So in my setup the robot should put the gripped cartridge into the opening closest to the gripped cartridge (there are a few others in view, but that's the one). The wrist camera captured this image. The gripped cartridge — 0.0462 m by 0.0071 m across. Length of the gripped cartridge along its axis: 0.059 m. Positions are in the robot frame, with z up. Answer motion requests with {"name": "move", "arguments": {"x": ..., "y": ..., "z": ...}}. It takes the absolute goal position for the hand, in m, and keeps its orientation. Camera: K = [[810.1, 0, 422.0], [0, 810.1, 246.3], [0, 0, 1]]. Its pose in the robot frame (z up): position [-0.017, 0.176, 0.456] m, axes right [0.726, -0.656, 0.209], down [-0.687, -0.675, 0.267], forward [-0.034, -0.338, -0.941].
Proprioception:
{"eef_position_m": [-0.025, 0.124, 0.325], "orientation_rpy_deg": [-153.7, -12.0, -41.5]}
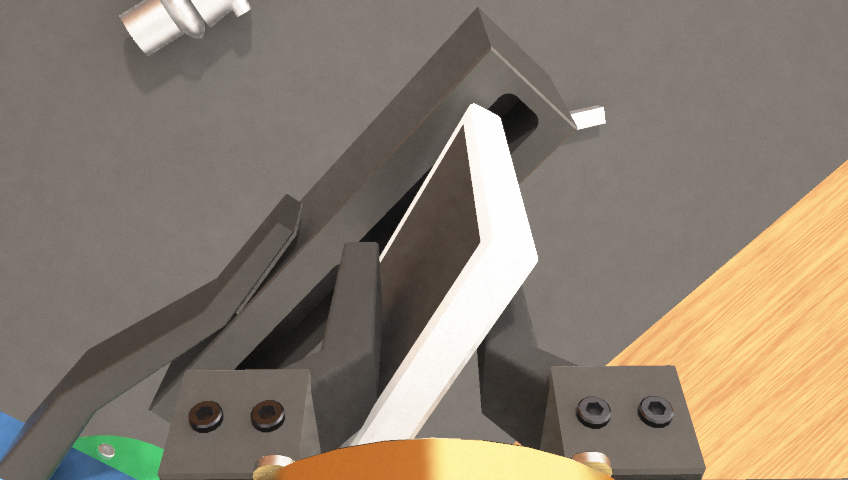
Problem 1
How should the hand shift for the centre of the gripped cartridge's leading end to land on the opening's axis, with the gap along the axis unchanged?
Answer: {"name": "move", "arguments": {"x": -0.022, "y": 0.124, "z": 0.326}}
